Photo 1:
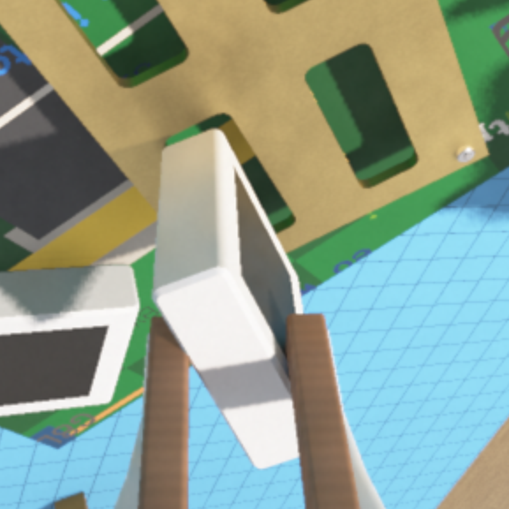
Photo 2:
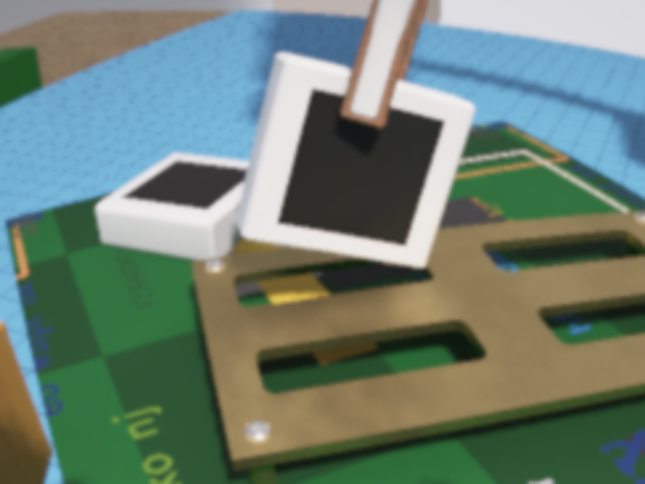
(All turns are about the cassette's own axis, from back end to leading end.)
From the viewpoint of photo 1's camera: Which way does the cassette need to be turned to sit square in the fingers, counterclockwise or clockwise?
clockwise
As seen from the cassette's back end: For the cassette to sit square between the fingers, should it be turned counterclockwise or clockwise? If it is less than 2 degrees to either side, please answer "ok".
clockwise
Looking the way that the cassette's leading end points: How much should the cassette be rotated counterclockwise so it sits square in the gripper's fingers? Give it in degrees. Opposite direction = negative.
-23
